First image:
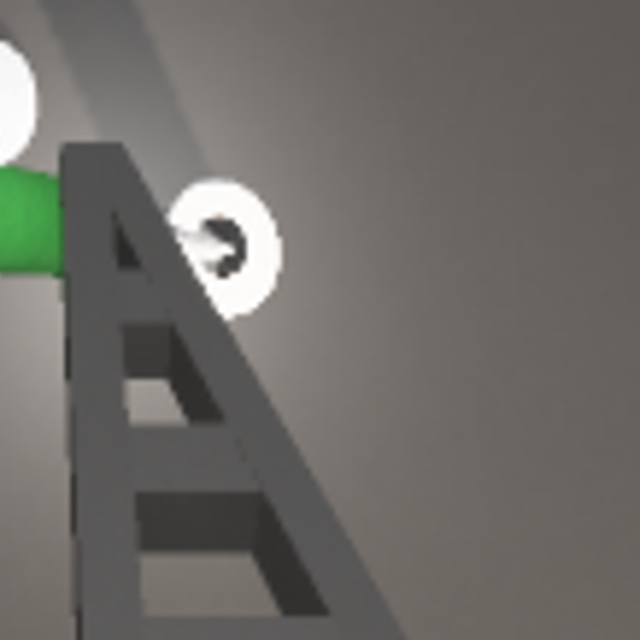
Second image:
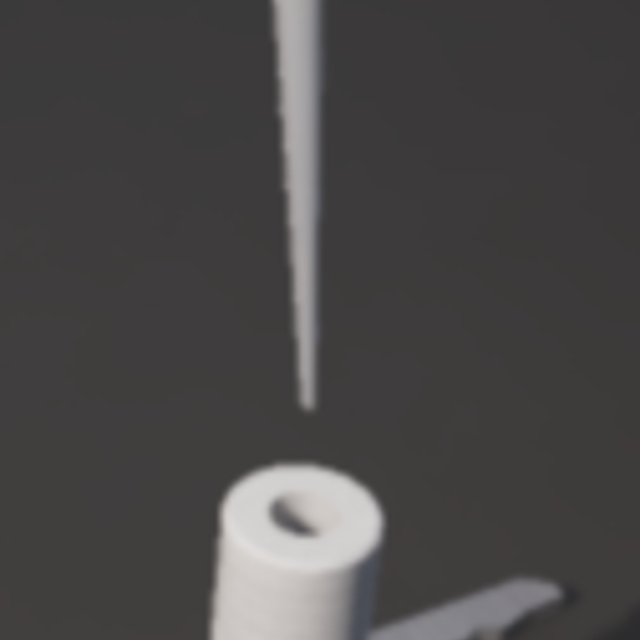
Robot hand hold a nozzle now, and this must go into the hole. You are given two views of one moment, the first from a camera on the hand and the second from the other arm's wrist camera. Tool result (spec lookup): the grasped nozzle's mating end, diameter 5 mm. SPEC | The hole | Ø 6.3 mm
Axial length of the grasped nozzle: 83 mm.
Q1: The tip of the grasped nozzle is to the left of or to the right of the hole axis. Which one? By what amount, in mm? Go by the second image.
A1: 0.5 mm left
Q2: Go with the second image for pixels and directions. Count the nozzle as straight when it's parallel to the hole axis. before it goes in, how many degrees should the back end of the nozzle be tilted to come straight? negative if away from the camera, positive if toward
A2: +16°
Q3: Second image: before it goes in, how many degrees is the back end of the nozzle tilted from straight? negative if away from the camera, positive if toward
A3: -16°
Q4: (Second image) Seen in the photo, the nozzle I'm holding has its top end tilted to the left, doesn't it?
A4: Yes
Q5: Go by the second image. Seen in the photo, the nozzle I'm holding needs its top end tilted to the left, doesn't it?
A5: No
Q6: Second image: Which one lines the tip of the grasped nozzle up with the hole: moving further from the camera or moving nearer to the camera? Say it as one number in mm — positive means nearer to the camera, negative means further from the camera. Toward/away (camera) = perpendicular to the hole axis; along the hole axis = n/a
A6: -0.3
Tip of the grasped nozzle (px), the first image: (228, 250)
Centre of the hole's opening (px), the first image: (221, 245)
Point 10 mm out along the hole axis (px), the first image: (227, 244)
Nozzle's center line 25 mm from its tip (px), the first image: (166, 241)
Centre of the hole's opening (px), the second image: (303, 514)
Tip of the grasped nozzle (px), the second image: (308, 405)
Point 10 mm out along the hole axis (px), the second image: (314, 417)
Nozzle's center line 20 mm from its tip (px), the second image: (303, 171)
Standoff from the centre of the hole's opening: 11.3 mm
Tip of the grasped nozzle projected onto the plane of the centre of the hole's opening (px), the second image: (297, 515)
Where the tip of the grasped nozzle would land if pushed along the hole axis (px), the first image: (221, 251)
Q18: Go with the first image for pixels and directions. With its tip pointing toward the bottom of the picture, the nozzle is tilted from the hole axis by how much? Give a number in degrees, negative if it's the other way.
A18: 1
